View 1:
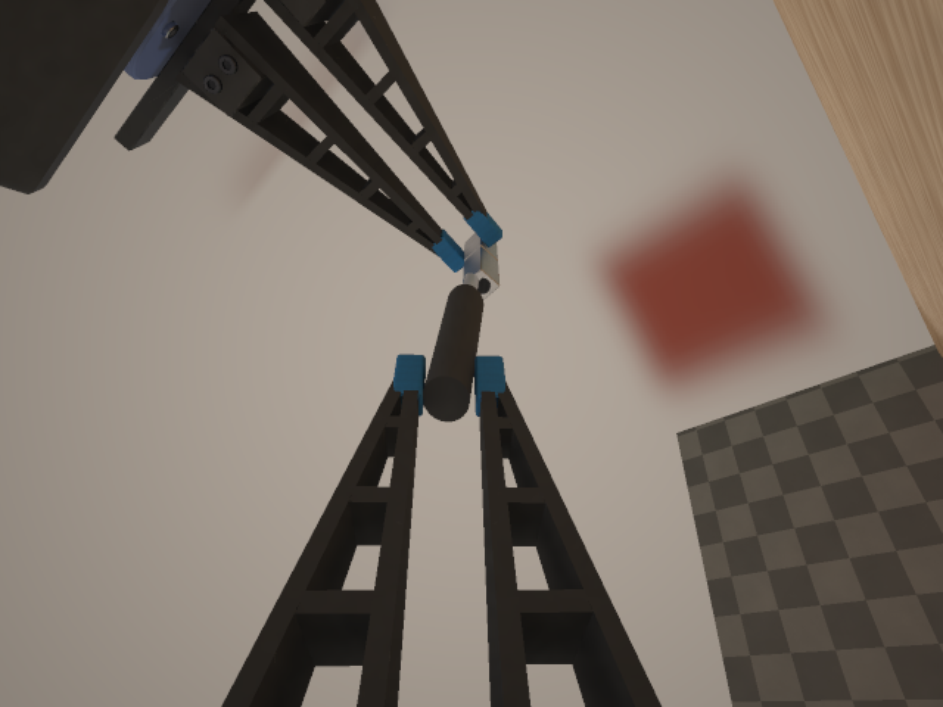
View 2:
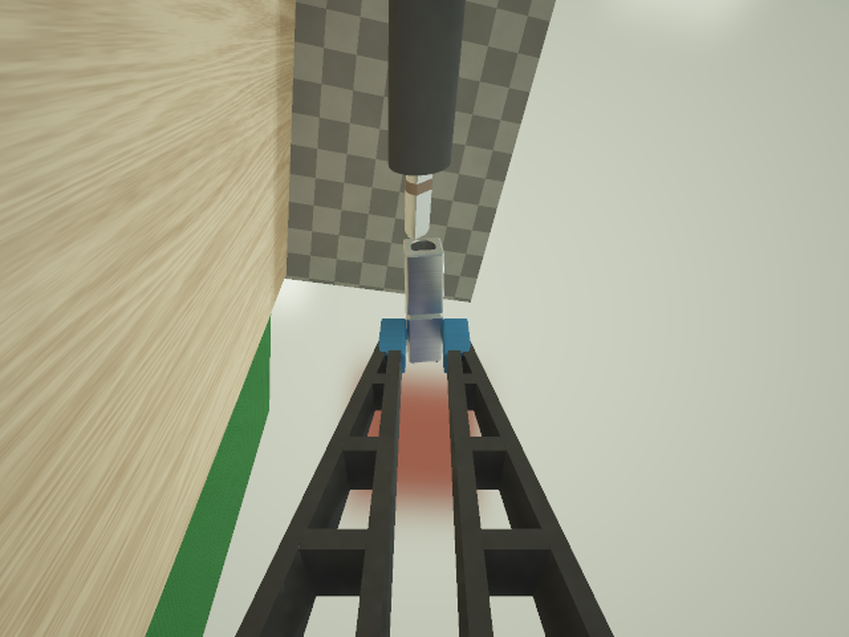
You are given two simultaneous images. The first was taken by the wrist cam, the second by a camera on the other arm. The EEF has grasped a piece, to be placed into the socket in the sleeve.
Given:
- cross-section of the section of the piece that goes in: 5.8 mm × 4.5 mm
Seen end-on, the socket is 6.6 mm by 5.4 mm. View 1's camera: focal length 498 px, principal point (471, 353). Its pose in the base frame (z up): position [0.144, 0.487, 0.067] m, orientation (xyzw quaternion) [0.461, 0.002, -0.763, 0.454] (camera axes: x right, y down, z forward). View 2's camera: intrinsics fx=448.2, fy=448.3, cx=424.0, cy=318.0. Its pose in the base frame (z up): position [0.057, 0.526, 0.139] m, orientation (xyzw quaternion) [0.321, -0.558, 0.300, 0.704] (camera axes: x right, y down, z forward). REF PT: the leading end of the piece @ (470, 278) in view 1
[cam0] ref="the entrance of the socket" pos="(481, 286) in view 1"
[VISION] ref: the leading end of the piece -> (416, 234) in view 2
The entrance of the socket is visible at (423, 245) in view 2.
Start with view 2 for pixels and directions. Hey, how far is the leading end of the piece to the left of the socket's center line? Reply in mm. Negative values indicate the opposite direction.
2
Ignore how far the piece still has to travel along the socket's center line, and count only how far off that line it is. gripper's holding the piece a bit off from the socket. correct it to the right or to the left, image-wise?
to the right
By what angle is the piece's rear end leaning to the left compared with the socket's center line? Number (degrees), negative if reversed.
-3
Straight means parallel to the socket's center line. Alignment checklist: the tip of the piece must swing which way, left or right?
right
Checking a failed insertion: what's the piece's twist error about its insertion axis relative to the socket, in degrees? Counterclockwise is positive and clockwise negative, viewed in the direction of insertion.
42°
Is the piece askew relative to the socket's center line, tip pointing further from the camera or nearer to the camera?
further
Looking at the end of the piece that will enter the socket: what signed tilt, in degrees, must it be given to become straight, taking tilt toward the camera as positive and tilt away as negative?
4°
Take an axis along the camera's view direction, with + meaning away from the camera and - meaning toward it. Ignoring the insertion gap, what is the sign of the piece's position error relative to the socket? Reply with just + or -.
-
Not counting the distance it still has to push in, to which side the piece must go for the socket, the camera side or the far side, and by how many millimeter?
To the far side, 8 mm.
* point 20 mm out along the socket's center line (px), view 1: (481, 317)
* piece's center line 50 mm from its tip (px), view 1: (451, 371)
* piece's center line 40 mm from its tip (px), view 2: (426, 33)
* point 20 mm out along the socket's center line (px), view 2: (422, 167)
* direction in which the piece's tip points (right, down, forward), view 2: [-0.05, 0.75, 0.65]
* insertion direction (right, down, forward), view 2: [0.00, 0.80, 0.60]
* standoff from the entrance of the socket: 7 mm
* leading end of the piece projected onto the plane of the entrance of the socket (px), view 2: (417, 260)
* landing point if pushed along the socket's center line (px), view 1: (470, 269)
